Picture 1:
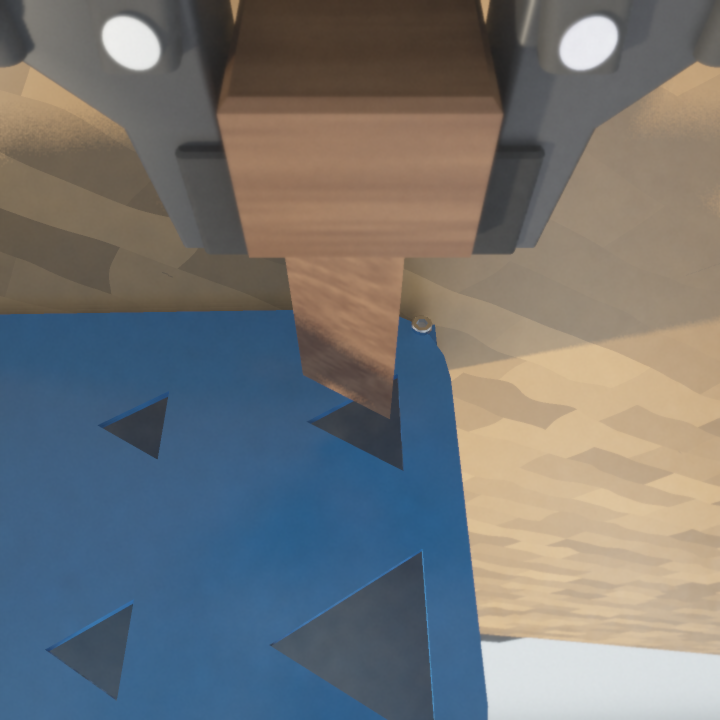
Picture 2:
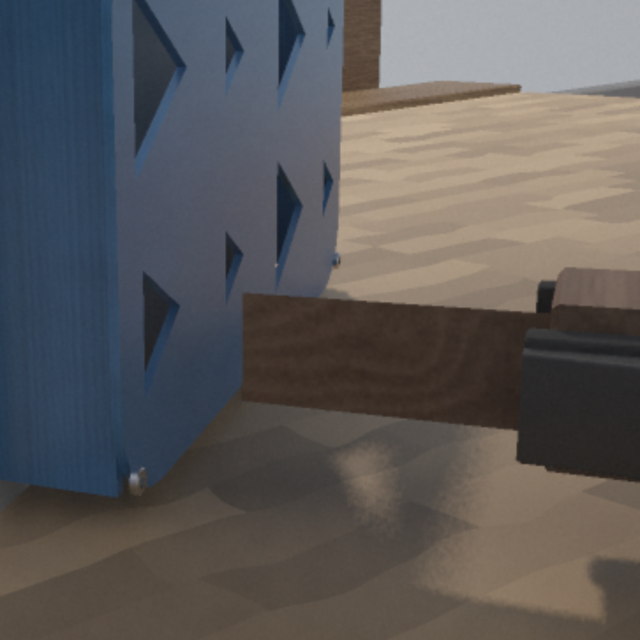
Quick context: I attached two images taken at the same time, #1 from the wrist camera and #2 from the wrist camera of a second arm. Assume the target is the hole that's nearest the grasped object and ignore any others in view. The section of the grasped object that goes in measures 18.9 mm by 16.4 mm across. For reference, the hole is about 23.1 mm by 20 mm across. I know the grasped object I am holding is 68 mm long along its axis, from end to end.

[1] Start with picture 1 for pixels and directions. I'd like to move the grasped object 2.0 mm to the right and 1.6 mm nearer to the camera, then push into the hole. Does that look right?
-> Yes. It's already straight, so go ahead.
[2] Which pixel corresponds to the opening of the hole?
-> [369, 420]
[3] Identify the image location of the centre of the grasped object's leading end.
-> [360, 375]
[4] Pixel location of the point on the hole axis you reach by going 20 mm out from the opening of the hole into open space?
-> [370, 371]
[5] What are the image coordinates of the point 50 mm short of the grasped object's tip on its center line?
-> [360, 166]
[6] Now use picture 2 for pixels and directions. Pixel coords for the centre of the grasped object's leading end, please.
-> [250, 339]
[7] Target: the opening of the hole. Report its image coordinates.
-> [156, 325]
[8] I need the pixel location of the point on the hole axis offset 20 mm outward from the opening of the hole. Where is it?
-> [270, 334]
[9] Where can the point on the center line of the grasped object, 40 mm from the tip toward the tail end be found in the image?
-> [503, 360]
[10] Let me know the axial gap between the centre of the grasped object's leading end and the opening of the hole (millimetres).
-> 16.2 mm
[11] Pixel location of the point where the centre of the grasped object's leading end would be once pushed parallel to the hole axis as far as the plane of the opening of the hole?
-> [160, 331]
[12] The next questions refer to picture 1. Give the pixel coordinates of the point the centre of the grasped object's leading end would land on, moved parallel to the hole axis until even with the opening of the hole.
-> [360, 413]
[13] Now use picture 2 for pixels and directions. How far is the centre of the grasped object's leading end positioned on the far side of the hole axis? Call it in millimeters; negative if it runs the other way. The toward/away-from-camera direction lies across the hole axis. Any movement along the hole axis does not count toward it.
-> +2.4
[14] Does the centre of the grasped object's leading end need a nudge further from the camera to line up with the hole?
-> no
